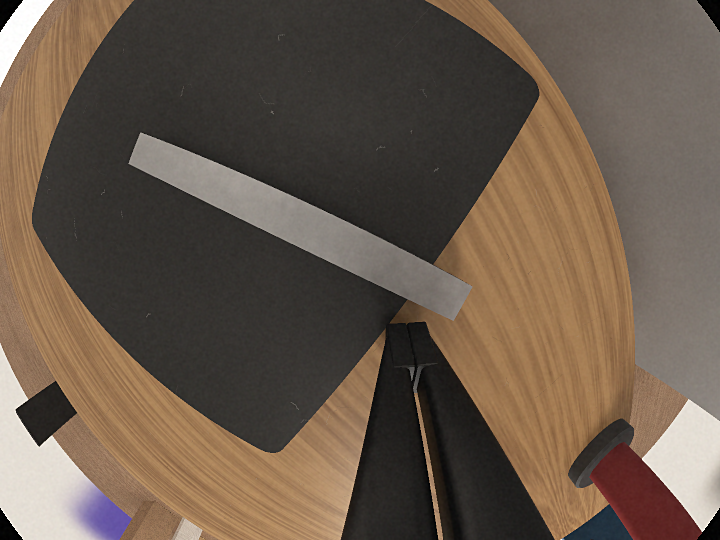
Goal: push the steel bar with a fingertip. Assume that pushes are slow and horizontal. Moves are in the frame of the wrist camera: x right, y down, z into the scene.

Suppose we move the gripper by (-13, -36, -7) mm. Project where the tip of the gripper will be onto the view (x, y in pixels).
(378, 260)

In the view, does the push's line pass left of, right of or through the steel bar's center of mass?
Right of it

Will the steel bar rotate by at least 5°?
Yes
